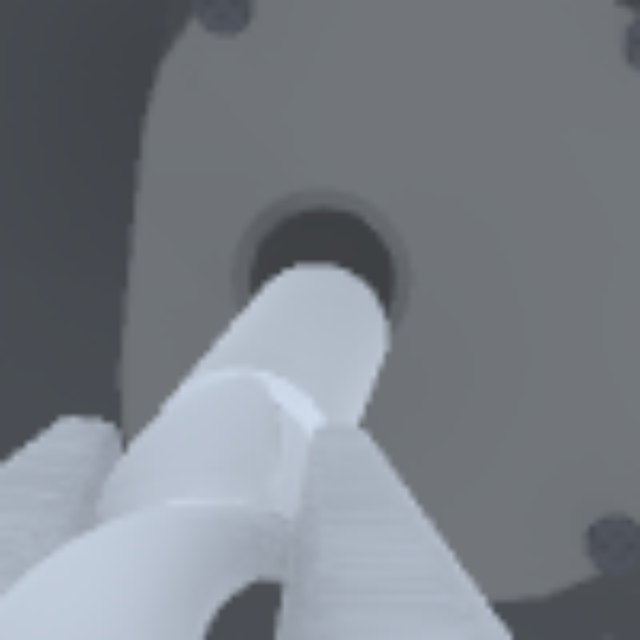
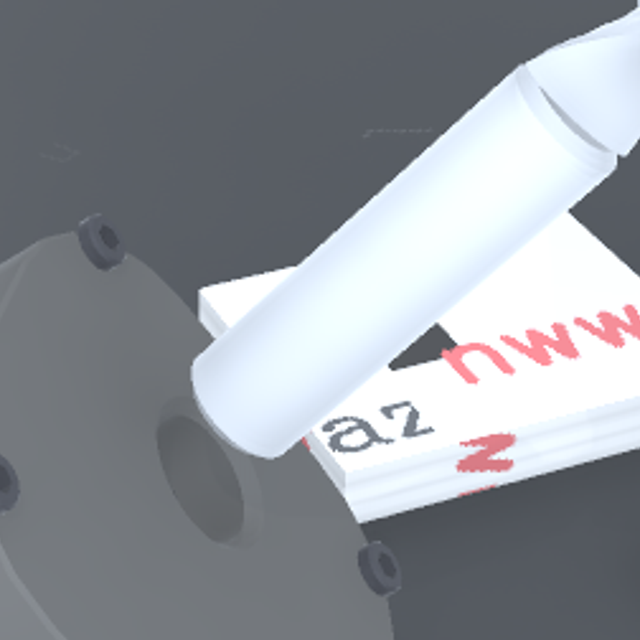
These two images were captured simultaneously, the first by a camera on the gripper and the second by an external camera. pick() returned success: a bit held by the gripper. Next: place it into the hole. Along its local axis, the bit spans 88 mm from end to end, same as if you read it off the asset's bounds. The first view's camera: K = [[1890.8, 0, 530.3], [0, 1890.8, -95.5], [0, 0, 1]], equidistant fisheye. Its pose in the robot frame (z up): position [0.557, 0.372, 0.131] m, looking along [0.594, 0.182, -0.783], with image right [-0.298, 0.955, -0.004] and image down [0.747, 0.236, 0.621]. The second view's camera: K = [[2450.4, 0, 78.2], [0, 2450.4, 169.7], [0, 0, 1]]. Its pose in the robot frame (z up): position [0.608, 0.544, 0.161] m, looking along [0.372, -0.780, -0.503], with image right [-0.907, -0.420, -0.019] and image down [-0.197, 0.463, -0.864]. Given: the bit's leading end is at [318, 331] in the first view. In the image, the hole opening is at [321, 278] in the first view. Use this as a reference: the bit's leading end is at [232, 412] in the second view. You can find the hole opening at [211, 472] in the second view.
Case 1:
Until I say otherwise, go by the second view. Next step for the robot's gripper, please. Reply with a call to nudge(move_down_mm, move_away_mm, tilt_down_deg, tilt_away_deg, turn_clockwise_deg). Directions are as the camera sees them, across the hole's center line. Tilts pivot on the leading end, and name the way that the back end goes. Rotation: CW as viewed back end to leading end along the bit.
nudge(3.6, 1.9, 11, 1, 0)
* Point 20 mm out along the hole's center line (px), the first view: [314, 273]
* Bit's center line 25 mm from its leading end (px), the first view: [274, 406]
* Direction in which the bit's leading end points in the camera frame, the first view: [0.00, 0.03, 1.00]
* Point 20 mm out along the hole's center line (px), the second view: [402, 372]
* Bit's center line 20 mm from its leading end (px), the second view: [398, 265]
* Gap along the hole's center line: 5.6 mm
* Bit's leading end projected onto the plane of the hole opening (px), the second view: [180, 439]
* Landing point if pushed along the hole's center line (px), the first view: [320, 330]
